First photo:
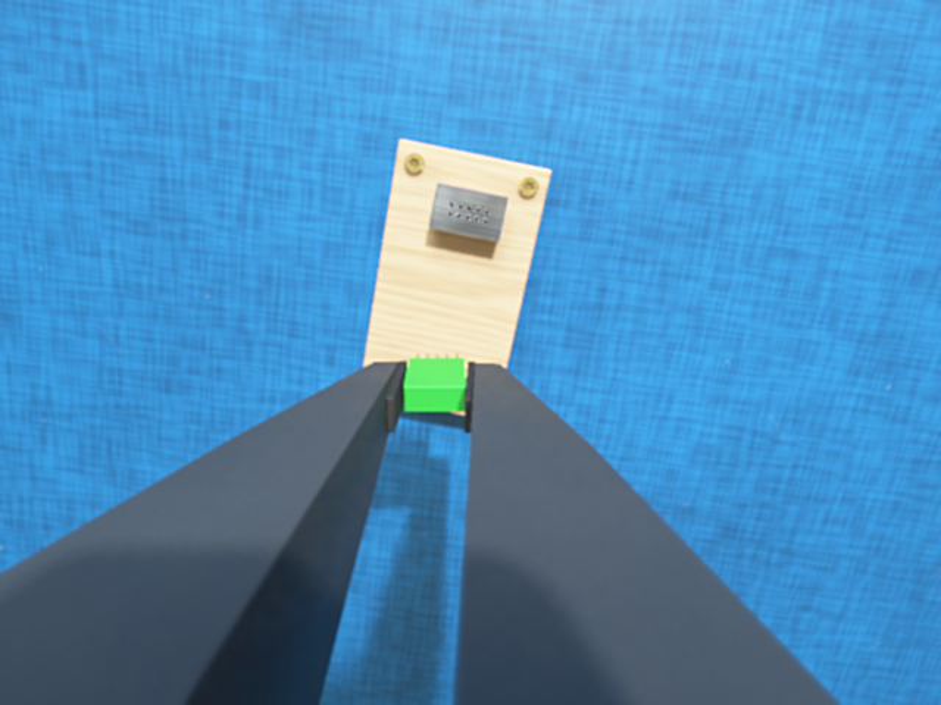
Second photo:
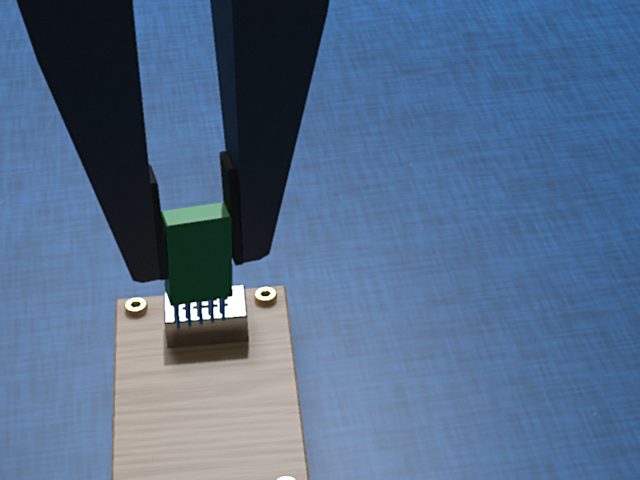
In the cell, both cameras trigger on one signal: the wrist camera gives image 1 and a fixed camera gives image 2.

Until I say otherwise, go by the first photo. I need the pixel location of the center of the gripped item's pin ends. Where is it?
(437, 360)

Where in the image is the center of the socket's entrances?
(468, 213)

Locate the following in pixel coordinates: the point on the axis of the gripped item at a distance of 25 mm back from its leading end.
(435, 394)

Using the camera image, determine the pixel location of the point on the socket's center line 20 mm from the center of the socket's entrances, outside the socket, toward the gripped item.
(466, 220)

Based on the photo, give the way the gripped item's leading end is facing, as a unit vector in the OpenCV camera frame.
[-0.03, -0.30, 0.95]

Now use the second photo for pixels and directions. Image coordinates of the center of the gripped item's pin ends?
(199, 319)

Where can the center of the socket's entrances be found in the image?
(205, 303)

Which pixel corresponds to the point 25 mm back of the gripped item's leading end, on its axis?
(196, 226)

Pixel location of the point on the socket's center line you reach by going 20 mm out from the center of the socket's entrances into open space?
(198, 238)

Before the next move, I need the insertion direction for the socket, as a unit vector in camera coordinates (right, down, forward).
[0.03, 0.81, 0.59]

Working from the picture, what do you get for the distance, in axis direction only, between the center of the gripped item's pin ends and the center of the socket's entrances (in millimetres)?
24.3 mm

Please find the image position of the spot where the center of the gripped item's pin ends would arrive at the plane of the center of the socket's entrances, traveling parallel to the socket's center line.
(208, 402)

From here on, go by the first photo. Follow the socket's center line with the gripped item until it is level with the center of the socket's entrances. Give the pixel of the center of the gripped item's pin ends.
(443, 335)

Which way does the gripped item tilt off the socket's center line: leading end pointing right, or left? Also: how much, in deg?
Left, 2.9 deg

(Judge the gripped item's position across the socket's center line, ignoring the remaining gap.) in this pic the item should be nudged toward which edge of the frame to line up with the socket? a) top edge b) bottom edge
a

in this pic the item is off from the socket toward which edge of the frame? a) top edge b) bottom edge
b

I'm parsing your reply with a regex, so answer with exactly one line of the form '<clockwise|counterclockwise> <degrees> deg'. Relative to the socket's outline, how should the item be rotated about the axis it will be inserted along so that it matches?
clockwise 10.7 deg

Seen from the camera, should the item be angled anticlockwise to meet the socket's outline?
No

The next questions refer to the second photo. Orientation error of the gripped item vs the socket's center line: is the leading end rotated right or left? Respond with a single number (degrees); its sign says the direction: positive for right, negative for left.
-2.8

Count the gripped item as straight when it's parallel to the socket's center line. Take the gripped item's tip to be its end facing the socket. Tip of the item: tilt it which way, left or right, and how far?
2.8° to the right
